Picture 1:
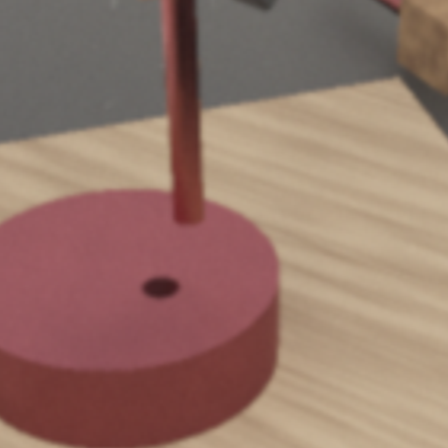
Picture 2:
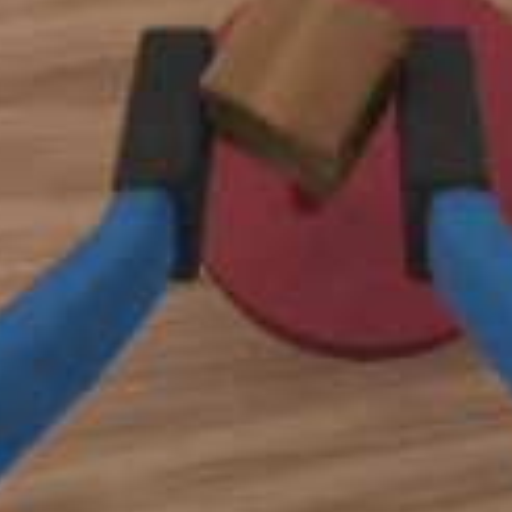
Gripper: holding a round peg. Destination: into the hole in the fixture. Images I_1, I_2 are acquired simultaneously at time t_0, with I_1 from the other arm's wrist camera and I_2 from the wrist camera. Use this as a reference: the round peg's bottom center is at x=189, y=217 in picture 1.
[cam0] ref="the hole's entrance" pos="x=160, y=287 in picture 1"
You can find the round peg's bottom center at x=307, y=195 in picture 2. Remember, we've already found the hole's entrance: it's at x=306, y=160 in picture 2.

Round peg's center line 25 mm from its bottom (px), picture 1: x=179, y=24
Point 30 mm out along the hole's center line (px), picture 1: x=149, y=63
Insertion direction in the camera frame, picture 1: [0.06, 0.70, 0.71]
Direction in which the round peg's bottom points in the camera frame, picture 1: [0.07, 0.70, 0.71]
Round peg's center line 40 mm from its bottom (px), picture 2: x=306, y=80
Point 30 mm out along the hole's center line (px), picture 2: x=302, y=80
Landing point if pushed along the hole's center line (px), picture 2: x=308, y=211
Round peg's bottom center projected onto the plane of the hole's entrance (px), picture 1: x=190, y=269
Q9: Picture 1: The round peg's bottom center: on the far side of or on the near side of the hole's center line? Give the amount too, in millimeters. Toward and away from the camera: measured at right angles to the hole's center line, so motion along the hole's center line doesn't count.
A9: Far side, 3.8 mm
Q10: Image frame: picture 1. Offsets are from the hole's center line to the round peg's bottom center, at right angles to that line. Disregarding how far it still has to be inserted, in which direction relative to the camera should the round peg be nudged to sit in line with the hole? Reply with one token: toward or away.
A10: toward
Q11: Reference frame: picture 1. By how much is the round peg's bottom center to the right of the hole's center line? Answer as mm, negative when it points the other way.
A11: 4.0
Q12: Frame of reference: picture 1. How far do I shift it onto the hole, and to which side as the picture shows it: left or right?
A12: 4.0 mm to the left
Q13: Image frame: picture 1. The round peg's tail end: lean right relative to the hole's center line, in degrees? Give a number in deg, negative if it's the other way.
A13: -1
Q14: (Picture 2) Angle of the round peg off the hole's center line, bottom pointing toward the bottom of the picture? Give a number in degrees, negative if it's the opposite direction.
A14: 1
